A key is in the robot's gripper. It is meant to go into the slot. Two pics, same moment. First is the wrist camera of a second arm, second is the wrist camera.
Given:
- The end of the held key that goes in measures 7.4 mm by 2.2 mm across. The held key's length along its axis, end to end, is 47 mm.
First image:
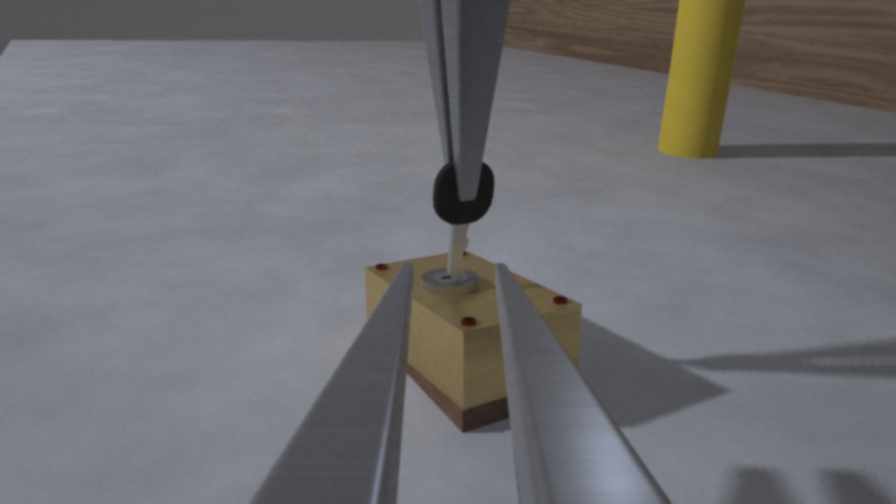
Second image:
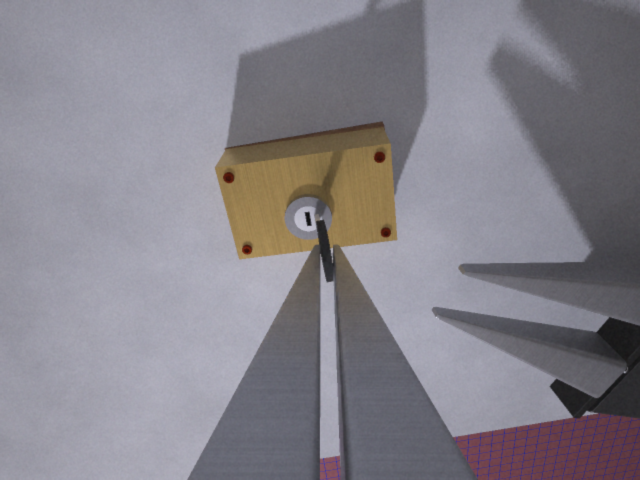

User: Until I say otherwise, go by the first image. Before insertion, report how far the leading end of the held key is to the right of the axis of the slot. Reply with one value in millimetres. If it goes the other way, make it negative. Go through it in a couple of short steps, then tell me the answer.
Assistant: Tip at [455, 278], slot at [450, 276]
Gap along the axis ≈ 0.3 mm
Pushed straight in, it lands at [455, 279]
Its miss has a component of 5.6 px to the right
Scale that way ≈ 2.58 px/mm
Offset = 5.6 / 2.58 = 2.2 mm
Answer: 2.2
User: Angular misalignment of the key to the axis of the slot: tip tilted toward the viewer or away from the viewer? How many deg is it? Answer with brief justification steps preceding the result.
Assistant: If it were straight, the key would be seen about 71° from end-on
It's seen about 67° from end-on
Its tail end leans 71 - 67 = 4° toward the viewer, so its tip points away from the viewer
Answer: away, 4°
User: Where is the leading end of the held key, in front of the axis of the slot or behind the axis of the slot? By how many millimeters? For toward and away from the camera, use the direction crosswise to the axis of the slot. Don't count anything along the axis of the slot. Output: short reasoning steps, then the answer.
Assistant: The first image: tip at [455, 278], slot at [450, 276]
The second image: tip at [316, 217], slot at [308, 218]
Let g be the gap along the axis, d the offset away from the first image's camera, and s the offset to the right in the first image
s ≈ 2.2 mm
In the first image it looks -0.8 mm out along the axis: 0.95 g + 0.32 d = -0.8
In the second image it looks 4.0 mm across the axis (right is positive): -0.95 d + 0.32 s = 4.0
Solving: g = 0.3 mm, d = -3.5 mm
Answer: in front, 3.5 mm
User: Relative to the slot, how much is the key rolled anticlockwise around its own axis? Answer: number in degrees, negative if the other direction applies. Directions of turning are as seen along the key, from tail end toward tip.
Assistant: 0
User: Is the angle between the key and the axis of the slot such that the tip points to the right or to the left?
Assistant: left
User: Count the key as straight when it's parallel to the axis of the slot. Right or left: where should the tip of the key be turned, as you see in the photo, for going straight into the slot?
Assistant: right
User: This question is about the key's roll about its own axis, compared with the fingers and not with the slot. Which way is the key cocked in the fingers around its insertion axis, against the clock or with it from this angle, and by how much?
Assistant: Against the clock, 8°
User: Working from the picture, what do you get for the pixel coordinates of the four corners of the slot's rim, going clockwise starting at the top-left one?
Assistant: [440, 277], [457, 274], [460, 276], [443, 279]
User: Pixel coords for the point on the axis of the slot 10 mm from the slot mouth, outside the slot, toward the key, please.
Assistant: [450, 252]
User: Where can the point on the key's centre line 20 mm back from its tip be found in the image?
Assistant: [460, 230]
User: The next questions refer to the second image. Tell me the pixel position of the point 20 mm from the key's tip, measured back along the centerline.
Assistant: [321, 235]
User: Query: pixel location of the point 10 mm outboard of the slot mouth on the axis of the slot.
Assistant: [307, 228]
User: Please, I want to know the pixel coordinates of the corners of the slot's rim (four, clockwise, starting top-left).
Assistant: [304, 212], [309, 211], [311, 225], [307, 226]
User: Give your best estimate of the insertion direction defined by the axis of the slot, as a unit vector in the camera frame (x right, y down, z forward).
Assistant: [0.00, -0.48, 0.88]
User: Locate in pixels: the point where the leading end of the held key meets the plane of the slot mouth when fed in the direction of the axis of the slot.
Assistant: [316, 217]
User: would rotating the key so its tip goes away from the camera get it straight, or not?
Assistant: no
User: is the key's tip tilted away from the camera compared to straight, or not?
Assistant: yes
